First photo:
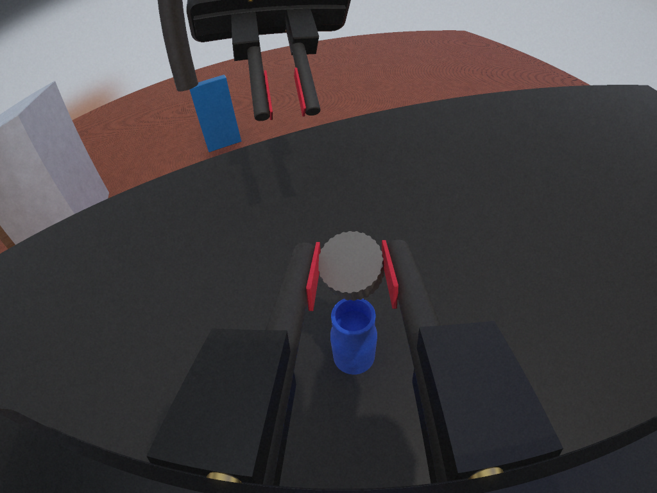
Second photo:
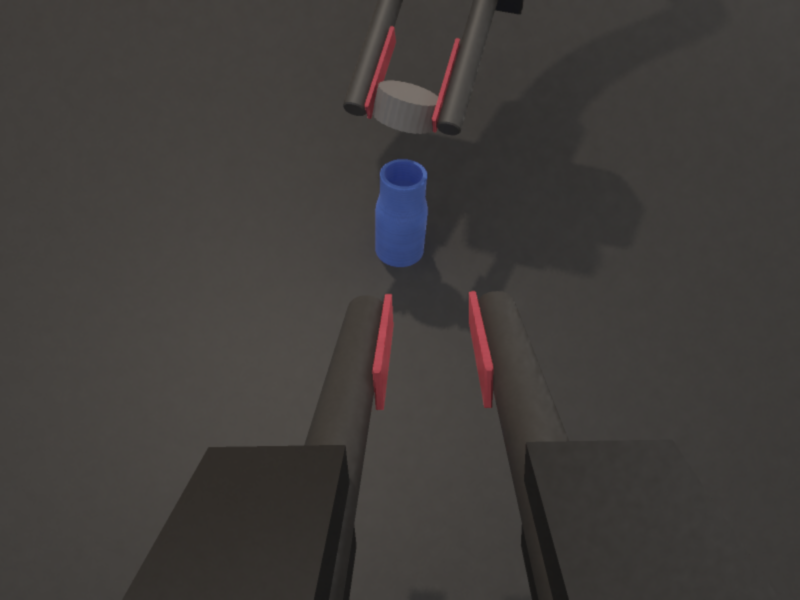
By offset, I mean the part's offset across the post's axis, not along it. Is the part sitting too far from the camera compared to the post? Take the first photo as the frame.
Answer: Yes
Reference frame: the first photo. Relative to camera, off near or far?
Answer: Far
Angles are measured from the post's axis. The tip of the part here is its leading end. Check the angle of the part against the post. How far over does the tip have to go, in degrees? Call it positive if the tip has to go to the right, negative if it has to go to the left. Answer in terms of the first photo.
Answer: -7°
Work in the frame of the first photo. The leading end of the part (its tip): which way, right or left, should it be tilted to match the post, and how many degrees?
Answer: Left, 7°
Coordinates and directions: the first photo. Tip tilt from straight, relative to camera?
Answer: 18° away from the camera.
